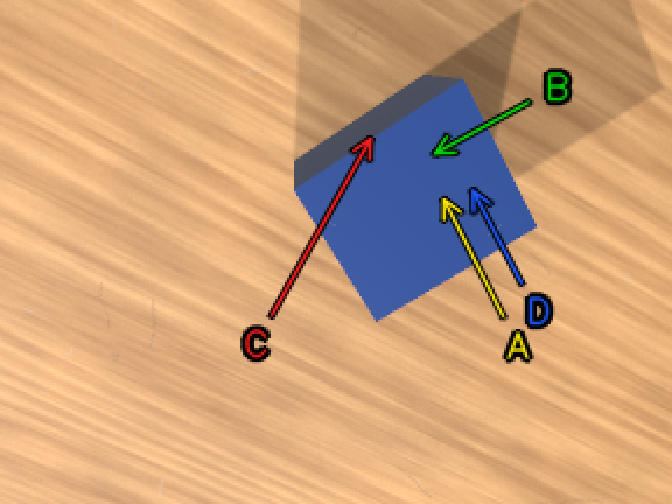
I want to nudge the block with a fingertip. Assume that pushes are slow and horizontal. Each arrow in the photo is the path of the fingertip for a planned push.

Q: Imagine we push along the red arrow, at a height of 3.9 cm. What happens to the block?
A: It slides, and turns clockwise by about 35° (seen from above).
